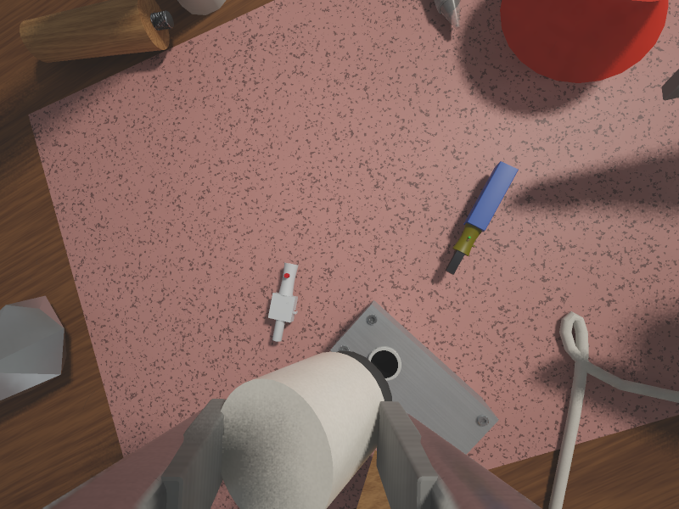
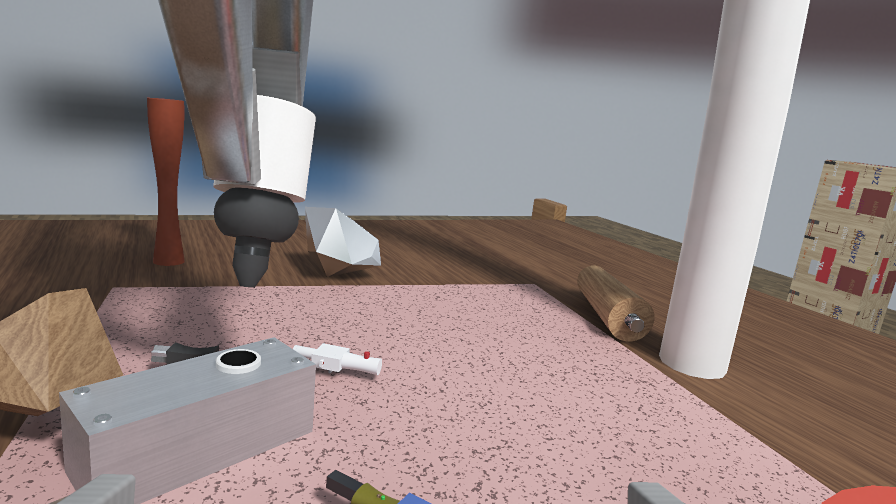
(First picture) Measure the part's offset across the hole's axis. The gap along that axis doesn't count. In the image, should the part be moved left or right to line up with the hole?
Right
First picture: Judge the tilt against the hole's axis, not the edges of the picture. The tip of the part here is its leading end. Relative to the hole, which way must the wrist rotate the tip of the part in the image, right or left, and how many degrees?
Left, 19 degrees
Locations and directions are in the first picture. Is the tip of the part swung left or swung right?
It's swung right.
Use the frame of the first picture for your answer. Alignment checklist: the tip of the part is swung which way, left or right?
right
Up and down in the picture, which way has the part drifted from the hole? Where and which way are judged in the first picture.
Up
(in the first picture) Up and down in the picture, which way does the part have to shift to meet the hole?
Down
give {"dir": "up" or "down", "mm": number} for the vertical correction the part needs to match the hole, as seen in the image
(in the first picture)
{"dir": "down", "mm": 2.0}
